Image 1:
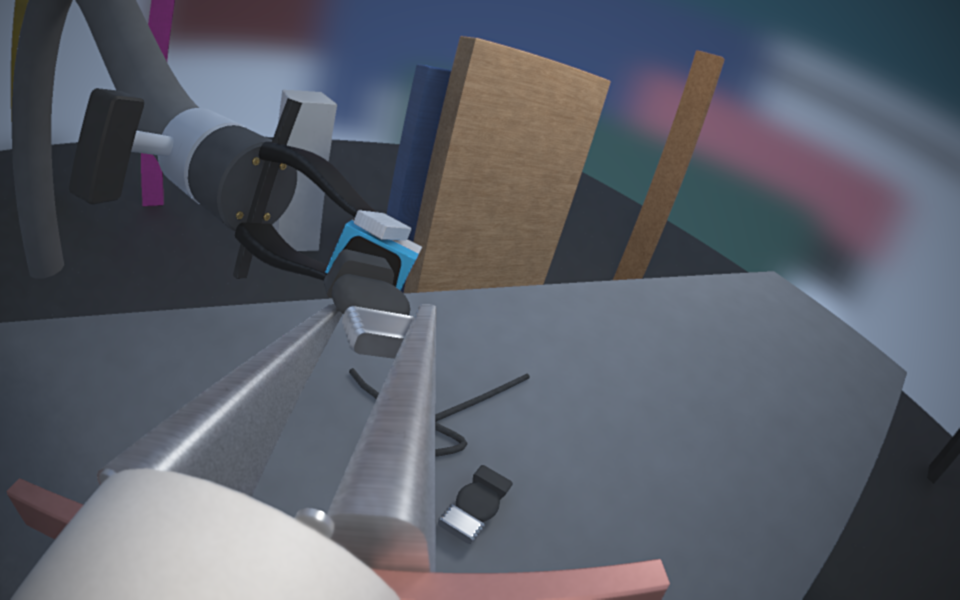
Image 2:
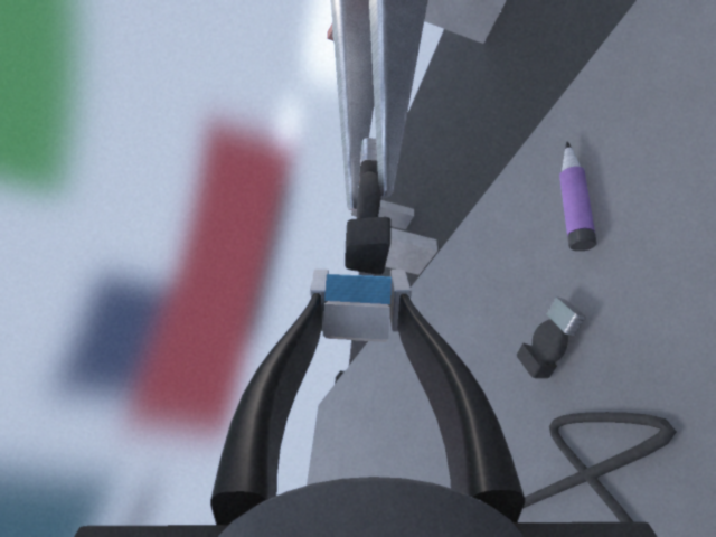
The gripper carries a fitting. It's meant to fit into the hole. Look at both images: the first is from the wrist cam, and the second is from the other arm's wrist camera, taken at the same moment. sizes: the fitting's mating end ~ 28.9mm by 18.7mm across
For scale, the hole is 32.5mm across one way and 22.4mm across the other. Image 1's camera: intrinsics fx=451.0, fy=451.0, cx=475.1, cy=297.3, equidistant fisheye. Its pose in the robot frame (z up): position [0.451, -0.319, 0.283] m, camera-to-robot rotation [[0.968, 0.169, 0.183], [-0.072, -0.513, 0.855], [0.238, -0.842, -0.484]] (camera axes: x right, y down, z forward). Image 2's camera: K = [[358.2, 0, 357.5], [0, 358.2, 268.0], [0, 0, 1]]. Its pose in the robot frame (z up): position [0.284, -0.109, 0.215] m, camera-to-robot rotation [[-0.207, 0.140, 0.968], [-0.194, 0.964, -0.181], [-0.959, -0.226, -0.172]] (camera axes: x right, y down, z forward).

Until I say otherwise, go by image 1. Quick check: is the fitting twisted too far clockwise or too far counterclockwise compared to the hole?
counterclockwise

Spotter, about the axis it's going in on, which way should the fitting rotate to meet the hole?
Clockwise

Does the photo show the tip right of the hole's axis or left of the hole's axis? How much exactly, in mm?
Left, 3.4 mm

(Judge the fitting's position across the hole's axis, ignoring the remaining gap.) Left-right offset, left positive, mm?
3.4 mm

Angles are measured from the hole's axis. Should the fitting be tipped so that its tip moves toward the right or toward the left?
Its tip should move toward the right.

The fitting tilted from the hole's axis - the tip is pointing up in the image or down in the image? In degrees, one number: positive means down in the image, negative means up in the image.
-10.5

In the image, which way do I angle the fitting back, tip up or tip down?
Tip down

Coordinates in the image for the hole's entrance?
[369, 266]

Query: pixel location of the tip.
[358, 271]

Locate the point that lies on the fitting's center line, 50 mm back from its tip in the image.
[385, 331]

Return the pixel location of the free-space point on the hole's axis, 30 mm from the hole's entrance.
[352, 286]

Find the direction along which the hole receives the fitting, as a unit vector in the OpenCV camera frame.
[0.00, -0.34, 0.94]

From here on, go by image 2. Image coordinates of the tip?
[366, 259]

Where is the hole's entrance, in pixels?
[361, 276]

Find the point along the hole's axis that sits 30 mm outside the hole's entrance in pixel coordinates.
[364, 209]

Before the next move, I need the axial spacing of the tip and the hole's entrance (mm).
7.4 mm

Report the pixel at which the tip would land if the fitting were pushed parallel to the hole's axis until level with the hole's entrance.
[365, 276]

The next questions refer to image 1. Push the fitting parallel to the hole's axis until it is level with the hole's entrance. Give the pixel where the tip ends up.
[362, 266]
